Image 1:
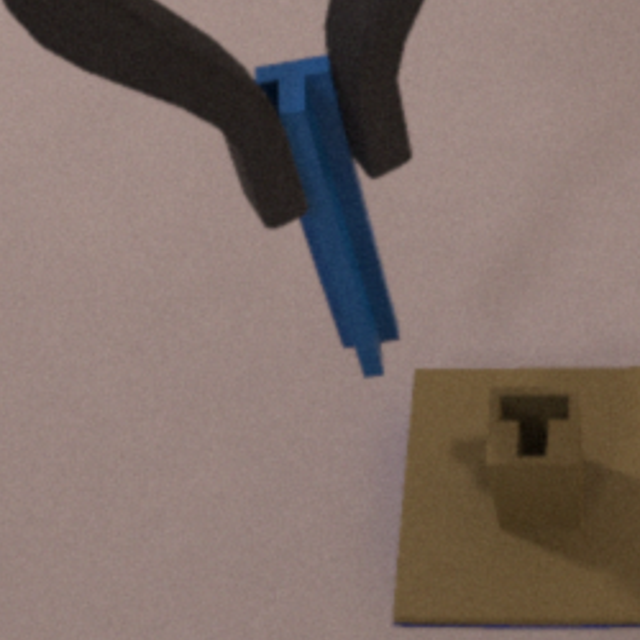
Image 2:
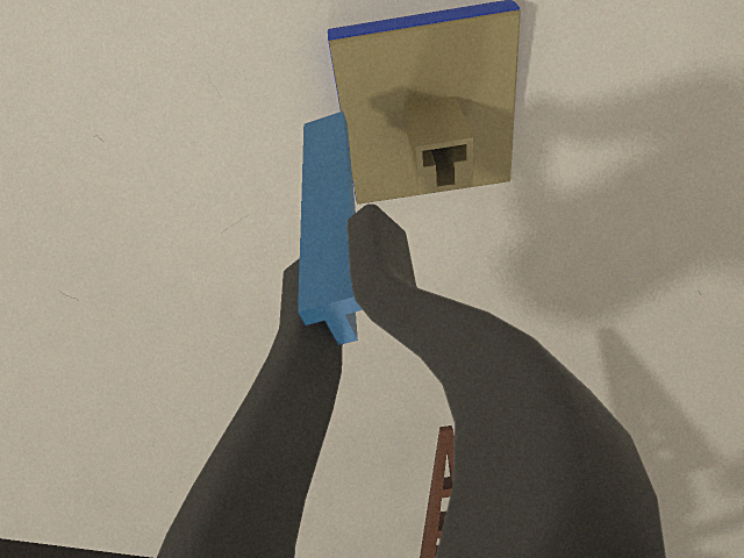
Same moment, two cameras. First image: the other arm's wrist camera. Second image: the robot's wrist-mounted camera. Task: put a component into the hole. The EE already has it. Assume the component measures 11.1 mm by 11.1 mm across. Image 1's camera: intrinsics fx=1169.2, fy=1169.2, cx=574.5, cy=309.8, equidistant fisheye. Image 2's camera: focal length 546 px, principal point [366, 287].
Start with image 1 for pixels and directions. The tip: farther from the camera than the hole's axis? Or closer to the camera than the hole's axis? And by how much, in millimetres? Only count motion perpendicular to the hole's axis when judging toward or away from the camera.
23.1 mm farther

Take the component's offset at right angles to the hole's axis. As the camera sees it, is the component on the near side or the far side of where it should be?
the far side

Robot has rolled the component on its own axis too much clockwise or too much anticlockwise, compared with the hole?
anticlockwise

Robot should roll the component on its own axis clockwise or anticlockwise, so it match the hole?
clockwise

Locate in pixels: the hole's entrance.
[532, 425]

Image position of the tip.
[372, 352]

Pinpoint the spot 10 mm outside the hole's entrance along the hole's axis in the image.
[529, 396]

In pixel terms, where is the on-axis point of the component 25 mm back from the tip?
[347, 273]

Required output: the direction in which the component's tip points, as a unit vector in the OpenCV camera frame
[0.03, 0.58, 0.82]

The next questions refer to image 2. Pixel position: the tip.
[330, 135]

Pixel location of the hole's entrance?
[445, 167]

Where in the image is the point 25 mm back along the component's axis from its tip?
[332, 186]

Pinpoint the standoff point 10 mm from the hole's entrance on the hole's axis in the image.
[451, 186]

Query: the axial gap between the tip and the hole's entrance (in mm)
0.5

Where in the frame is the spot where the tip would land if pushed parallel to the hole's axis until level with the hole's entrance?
[330, 134]

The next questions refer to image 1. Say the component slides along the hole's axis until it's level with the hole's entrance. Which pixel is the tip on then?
[372, 354]
